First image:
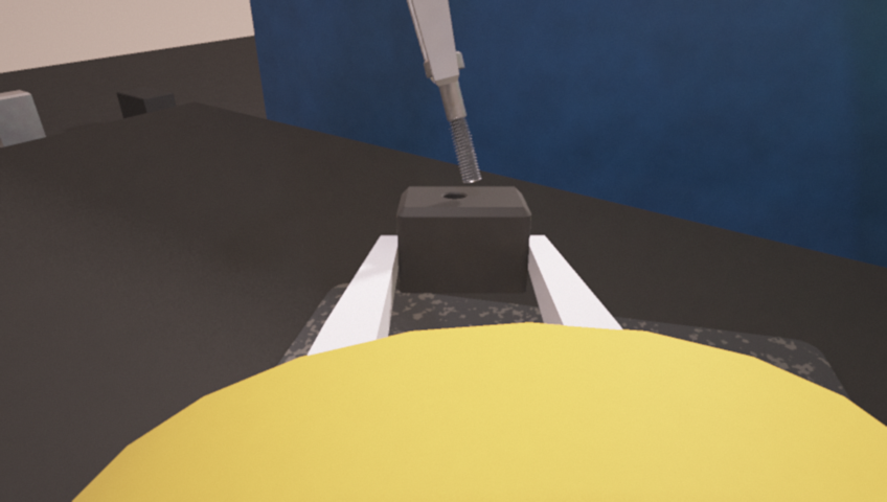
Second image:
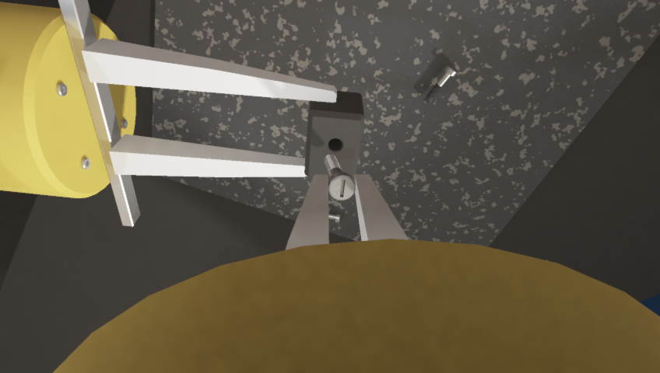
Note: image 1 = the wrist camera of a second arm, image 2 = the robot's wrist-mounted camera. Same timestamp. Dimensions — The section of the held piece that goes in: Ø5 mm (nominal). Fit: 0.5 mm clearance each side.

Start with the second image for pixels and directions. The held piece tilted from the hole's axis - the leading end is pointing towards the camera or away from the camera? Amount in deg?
14° away
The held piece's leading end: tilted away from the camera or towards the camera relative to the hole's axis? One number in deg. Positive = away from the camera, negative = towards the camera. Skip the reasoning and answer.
14
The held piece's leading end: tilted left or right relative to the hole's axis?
Left
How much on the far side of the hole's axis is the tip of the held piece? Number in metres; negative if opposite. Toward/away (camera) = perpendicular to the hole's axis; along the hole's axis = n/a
0.004
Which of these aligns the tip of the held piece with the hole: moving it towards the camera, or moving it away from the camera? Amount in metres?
0.004 m towards
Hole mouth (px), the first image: (454, 195)
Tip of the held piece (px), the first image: (472, 181)
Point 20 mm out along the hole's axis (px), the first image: (454, 116)
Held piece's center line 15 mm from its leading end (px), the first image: (458, 122)
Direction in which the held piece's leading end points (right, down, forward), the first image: [0.25, 0.94, 0.23]
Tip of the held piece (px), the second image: (330, 159)
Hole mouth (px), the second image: (335, 145)
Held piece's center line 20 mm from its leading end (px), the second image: (337, 177)
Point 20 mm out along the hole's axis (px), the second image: (334, 172)
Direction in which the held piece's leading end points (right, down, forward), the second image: [-0.14, -0.39, 0.91]
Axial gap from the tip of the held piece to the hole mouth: 0.004 m
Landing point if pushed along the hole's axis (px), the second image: (330, 154)
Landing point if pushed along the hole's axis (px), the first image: (472, 197)
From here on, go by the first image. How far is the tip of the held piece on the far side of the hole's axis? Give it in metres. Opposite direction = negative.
-0.001
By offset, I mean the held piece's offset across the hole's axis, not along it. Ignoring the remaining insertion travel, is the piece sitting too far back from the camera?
No.
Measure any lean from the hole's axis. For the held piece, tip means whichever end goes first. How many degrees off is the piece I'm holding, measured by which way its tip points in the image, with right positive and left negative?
15°
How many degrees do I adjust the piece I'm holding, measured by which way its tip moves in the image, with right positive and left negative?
-15°
